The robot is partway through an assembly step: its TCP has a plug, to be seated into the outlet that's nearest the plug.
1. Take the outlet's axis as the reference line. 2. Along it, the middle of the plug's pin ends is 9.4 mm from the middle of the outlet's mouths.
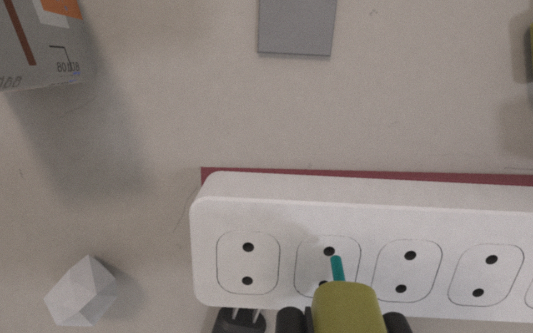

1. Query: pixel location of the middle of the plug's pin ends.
(331, 273)

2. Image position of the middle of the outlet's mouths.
(326, 268)

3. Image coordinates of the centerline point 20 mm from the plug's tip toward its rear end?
(338, 320)

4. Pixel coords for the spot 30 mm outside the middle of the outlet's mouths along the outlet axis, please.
(341, 327)

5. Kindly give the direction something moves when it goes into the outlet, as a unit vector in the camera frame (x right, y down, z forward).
[0.02, -0.35, 0.94]

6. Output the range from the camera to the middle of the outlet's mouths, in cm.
13.8 cm

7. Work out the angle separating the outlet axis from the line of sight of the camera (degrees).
42°

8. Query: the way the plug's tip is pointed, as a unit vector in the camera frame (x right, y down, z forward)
[0.07, -0.53, 0.84]

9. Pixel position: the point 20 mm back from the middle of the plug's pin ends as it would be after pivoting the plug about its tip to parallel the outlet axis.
(343, 313)

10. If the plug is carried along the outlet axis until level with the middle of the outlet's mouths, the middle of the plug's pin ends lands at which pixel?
(327, 258)

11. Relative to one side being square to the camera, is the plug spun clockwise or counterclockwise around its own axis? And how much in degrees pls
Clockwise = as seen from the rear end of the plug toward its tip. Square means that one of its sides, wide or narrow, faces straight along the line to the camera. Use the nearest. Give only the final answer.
Clockwise, 15°

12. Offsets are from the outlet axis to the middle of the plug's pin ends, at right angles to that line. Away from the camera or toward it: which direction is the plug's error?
Toward the camera.

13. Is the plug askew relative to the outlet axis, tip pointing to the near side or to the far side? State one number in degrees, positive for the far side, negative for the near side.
-10

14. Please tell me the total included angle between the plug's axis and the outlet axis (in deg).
12°
